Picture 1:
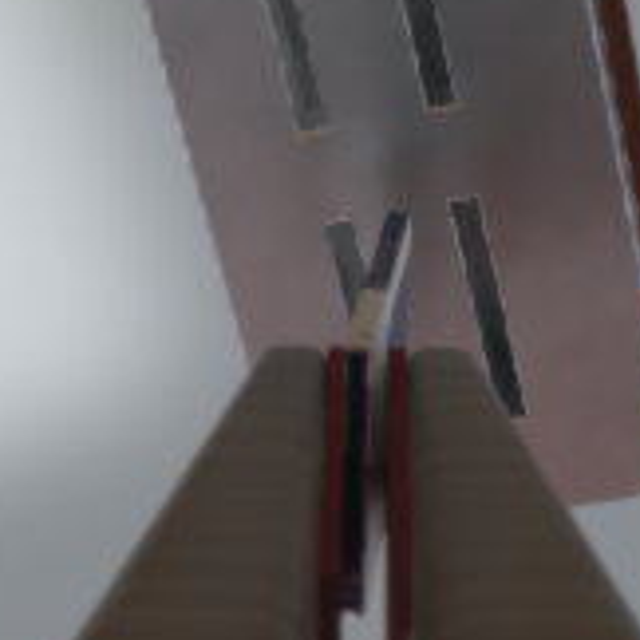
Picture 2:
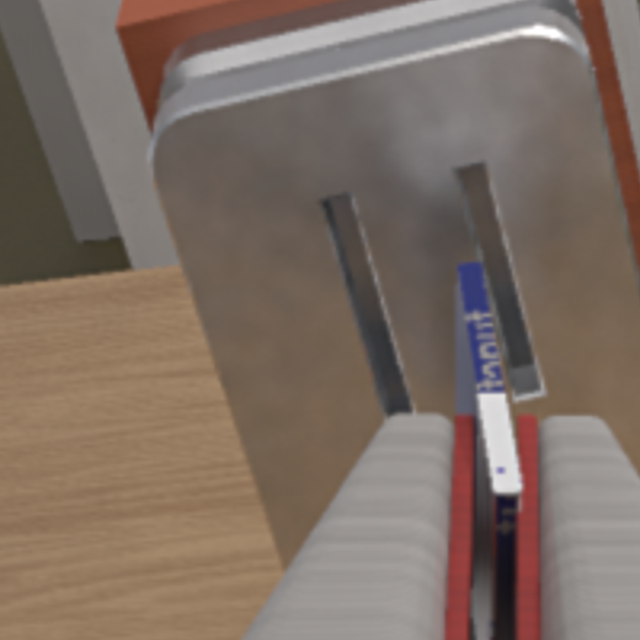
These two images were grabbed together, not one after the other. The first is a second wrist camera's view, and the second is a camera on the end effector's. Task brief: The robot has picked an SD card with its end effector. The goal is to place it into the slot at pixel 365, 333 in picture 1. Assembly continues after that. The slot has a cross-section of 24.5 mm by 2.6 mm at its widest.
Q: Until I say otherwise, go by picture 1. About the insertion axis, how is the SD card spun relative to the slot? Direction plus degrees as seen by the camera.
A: CW 14°
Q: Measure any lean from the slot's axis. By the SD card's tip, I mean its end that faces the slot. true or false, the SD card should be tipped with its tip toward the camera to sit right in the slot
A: true
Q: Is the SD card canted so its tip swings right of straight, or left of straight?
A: Right
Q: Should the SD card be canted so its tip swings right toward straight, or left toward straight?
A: Left
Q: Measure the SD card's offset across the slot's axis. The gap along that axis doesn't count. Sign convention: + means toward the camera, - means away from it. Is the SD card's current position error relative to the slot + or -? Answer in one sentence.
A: The error is +.
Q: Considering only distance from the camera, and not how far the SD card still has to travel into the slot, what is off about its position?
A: It is too close to the camera
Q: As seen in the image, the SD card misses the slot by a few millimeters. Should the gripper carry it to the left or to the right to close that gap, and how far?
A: To the left, 2.9 mm
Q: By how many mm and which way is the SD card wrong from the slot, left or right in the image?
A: 2.9 mm right
